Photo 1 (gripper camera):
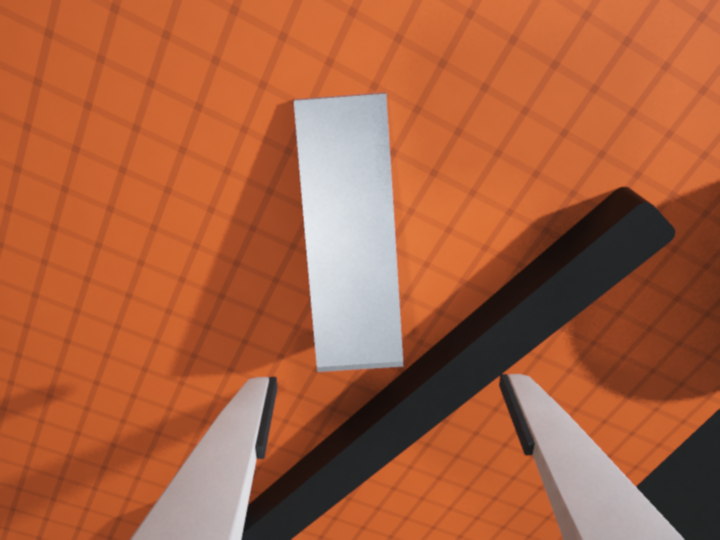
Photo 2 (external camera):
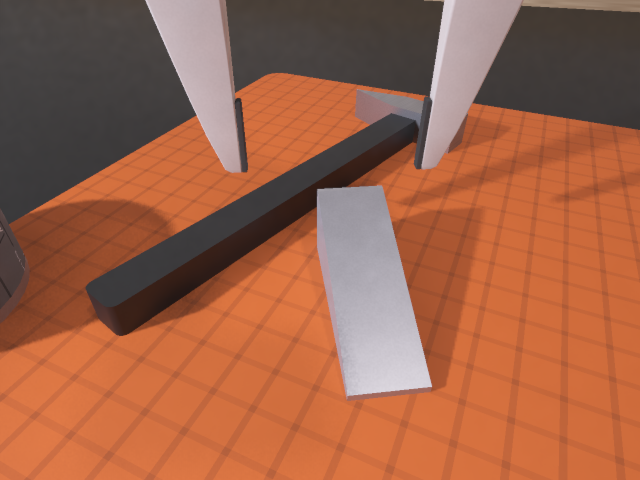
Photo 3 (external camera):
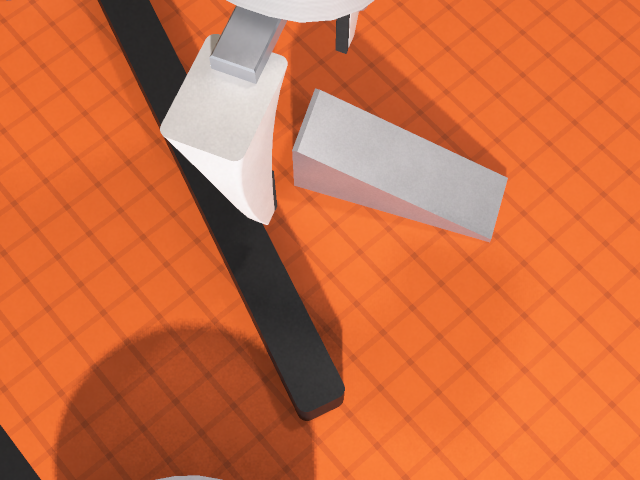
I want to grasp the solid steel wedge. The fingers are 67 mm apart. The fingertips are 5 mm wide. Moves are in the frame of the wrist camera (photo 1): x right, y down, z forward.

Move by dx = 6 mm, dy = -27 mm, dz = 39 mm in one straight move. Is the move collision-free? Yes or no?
No

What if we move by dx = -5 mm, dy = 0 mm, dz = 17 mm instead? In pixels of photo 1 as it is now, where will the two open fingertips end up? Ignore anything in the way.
(271, 371) and (472, 368)
